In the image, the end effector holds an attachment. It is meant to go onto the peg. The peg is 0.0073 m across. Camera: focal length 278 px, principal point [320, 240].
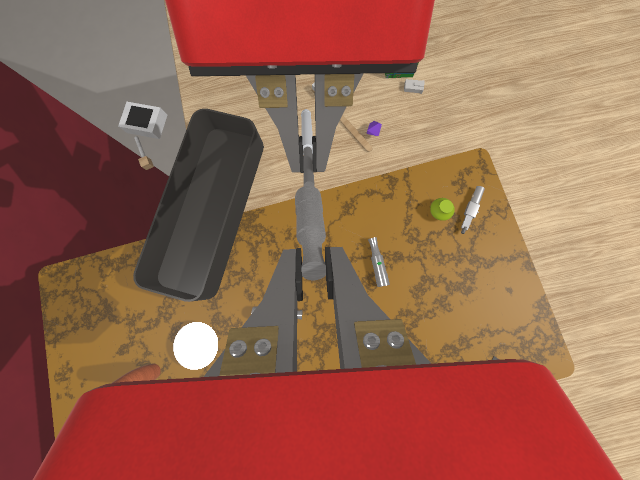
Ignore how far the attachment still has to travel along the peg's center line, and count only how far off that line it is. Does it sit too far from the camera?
Yes.
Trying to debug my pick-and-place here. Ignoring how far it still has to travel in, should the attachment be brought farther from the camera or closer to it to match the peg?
Closer
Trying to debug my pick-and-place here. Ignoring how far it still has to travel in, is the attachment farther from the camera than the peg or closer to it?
Farther
